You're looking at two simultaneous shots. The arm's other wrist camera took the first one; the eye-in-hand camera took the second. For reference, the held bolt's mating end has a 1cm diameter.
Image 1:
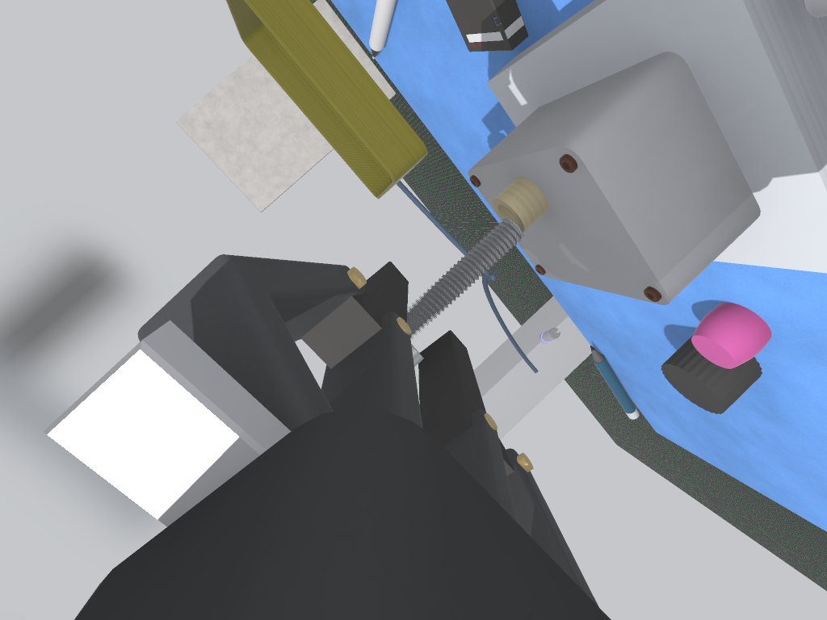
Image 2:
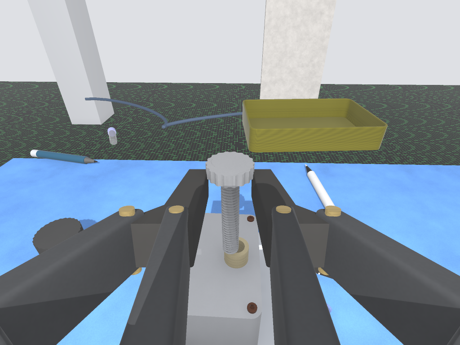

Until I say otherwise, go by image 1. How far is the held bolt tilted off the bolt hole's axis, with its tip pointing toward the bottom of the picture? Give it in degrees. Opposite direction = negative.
0

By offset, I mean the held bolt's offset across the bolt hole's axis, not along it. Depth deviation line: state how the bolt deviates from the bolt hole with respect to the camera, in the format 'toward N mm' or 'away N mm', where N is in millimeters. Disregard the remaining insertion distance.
toward 3 mm

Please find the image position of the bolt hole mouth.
(508,216)

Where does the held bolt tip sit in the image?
(514,227)

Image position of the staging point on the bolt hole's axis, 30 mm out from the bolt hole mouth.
(446,272)

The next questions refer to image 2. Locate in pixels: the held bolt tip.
(230,248)

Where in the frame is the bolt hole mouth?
(236,246)

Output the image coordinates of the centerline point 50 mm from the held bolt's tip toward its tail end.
(230,181)

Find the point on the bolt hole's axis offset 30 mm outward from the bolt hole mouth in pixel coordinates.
(237,210)

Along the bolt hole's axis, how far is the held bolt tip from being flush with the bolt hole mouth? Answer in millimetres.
2 mm

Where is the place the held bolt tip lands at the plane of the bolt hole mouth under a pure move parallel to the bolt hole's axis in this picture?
(230,250)

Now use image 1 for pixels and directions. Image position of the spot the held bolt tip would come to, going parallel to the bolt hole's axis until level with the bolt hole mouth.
(518,223)

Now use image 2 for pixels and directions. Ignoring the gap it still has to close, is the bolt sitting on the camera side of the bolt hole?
Yes

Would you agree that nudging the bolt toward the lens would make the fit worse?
Yes

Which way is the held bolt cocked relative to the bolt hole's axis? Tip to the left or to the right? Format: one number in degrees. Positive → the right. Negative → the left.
0

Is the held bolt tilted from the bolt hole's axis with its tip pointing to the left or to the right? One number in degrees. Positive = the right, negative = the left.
0
